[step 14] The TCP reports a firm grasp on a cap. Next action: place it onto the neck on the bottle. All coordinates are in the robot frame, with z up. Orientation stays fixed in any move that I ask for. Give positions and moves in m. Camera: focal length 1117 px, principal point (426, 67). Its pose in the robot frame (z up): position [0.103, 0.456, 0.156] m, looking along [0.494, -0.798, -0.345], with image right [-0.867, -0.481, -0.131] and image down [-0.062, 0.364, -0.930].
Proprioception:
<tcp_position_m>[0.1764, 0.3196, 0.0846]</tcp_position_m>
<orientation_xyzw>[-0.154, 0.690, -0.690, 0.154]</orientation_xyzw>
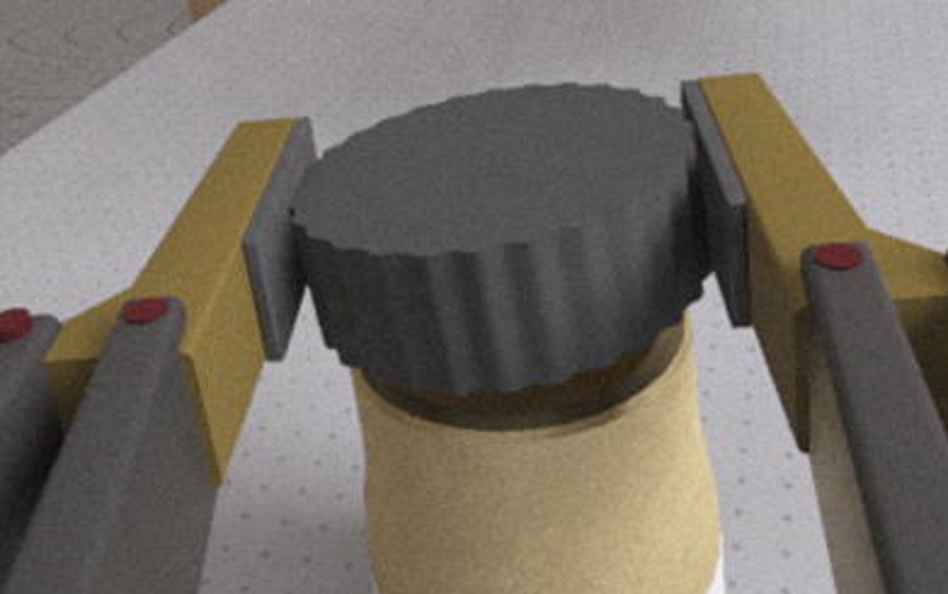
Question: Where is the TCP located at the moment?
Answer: [0.1764, 0.3196, 0.0846]

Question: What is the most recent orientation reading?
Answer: [-0.154, 0.690, -0.690, 0.154]

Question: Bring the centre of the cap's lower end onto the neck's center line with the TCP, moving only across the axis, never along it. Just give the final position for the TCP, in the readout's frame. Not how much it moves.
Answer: [0.1763, 0.3198, 0.0846]
